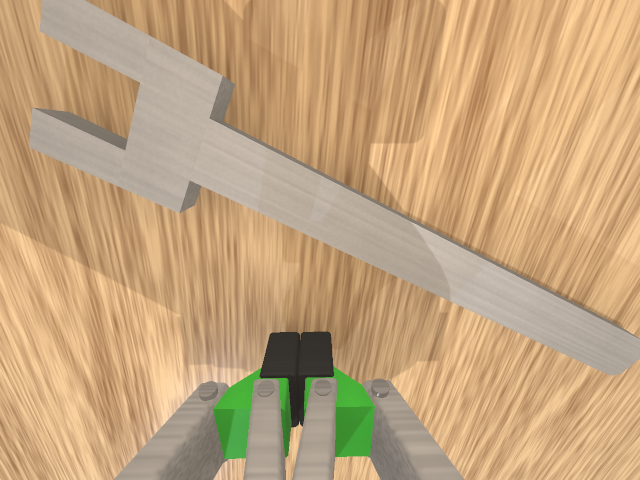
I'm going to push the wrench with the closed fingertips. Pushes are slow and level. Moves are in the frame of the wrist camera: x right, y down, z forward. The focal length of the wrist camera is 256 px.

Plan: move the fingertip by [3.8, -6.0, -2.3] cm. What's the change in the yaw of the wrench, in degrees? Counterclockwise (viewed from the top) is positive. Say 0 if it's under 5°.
25
